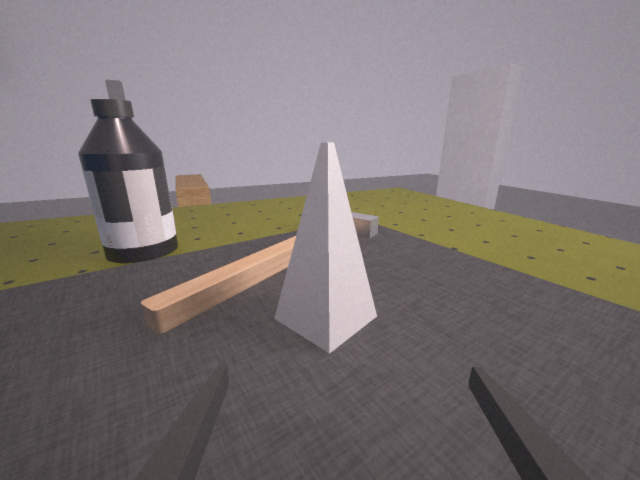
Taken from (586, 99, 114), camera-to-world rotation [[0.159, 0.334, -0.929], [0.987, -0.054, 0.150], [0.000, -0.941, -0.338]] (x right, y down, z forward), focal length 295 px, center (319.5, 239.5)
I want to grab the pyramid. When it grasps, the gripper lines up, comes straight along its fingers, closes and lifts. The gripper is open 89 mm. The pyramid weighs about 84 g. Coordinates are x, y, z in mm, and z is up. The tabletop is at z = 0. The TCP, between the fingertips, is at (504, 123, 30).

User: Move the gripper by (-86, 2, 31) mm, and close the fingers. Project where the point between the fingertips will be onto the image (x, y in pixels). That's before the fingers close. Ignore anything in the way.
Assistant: (317, 226)

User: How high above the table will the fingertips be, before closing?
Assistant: 61 mm

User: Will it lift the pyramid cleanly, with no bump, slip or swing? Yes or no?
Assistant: Yes

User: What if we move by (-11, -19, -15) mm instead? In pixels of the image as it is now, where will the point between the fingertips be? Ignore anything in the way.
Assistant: (294, 388)

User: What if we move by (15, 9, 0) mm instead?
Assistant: (385, 405)
